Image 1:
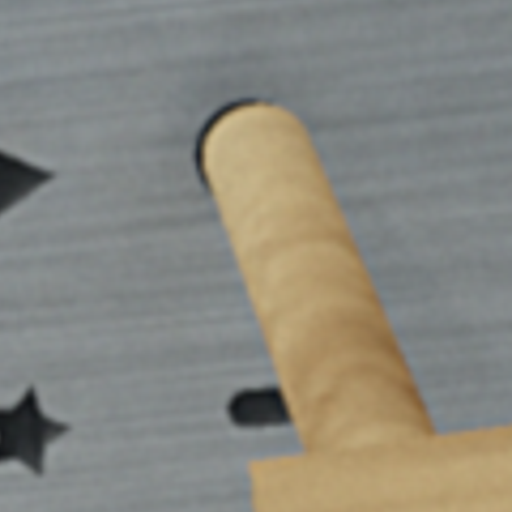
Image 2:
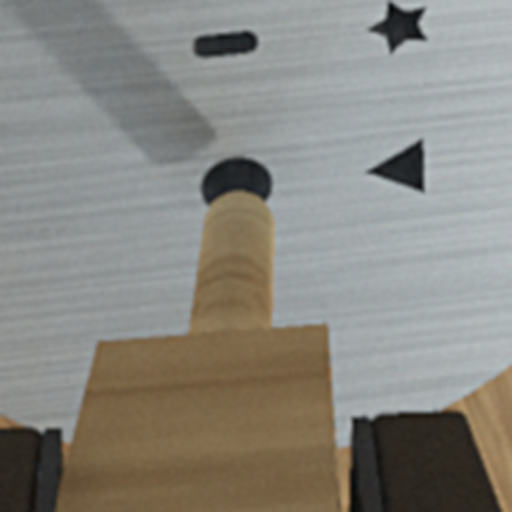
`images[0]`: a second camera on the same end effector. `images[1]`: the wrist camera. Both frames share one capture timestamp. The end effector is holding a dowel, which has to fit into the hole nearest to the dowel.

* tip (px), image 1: (257, 153)
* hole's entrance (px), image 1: (249, 154)
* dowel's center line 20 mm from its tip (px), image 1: (321, 318)
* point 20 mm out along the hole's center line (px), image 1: (278, 210)
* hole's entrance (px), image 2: (236, 186)
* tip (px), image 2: (239, 227)
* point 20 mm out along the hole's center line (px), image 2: (251, 326)
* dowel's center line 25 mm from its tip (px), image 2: (230, 332)
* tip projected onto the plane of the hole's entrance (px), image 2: (235, 194)
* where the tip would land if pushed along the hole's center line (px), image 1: (250, 141)
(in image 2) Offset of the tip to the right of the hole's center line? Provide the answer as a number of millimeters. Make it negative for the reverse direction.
0
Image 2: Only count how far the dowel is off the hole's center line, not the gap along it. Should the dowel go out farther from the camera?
No
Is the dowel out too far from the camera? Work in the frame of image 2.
Yes
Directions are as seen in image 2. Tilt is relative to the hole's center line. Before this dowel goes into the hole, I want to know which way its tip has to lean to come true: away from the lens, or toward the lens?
Toward the lens
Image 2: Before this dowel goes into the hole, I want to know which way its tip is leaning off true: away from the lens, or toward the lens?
Away from the lens
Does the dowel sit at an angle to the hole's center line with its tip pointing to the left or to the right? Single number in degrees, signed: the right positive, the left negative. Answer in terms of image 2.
4
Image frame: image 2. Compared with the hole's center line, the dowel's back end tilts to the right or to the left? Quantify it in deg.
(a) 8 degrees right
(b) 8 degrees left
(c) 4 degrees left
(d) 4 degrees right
c
